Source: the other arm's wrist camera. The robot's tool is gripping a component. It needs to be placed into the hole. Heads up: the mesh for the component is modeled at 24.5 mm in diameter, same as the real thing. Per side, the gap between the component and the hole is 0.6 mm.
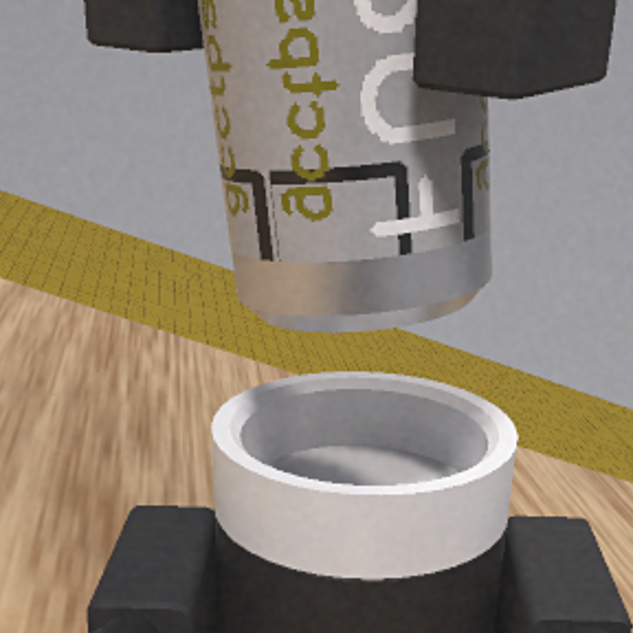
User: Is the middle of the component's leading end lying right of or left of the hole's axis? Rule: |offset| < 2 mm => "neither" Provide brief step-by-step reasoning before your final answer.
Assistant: Leading end at [365, 303], hole at [364, 426]
Gap along the axis ≈ 12.7 mm
Pushed straight in, it lands at [361, 425]
Its miss has a component of 3.8 px left
Scale that way ≈ 9.69 px/mm
Offset = 3.8 / 9.69 = 0.4 mm
So: neither
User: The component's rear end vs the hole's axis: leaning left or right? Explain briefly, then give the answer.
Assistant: Leading end at [365, 303]
20 mm back along its center line: [347, 78]
If it were straight, that would be at [374, 79]
The difference has a component of 26.9 px left
At about 11.31 px/mm, that's 26.9 / 11.31 = 2.4 mm
Its rear end leans asin(2.4 / 20) = 7° that way, so its leading end points right
So: left
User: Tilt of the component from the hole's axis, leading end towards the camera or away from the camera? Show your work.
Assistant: If it were straight, the component would be seen about 73° from end-on
It's seen about 77° from end-on
Its rear end leans 77 - 73 = 4° away from the camera, so its leading end points towards the camera
So: towards
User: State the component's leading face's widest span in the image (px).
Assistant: 211
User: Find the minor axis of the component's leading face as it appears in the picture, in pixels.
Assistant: 50
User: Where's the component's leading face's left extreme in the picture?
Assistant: [261, 312]
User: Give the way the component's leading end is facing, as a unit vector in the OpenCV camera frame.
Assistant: [0.08, 0.88, 0.47]
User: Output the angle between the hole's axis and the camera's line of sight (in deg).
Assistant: 67
